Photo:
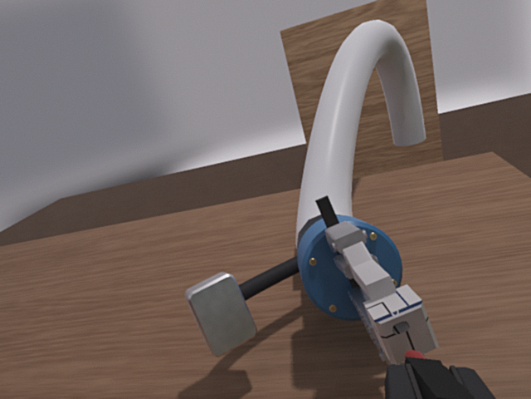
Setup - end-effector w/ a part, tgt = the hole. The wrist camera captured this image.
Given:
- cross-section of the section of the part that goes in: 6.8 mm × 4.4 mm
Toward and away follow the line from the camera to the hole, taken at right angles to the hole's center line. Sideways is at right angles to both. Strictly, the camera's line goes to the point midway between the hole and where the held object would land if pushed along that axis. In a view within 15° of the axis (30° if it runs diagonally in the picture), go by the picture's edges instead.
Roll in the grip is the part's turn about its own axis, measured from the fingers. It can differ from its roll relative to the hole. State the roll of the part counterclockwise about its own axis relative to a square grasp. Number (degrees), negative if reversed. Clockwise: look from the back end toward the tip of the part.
-6

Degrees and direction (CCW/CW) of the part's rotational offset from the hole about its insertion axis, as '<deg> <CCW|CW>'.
30 CW

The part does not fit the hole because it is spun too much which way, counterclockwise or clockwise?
clockwise

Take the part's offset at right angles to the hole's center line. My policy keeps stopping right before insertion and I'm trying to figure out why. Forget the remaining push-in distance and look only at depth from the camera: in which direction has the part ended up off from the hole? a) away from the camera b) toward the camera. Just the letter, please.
a

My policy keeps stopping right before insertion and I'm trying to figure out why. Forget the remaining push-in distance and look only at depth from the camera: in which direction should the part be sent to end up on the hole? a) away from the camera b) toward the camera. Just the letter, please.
b

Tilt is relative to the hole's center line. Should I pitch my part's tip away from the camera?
No.

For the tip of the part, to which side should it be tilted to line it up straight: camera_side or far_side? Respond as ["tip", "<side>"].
["tip", "camera_side"]
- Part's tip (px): (412, 355)
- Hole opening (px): (401, 327)
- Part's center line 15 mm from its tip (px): (430, 377)
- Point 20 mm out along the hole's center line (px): (424, 359)
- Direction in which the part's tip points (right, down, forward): [-0.01, -0.10, 1.00]

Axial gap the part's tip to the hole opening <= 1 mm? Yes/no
No
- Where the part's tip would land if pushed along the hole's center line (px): (405, 345)
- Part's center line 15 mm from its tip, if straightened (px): (431, 382)
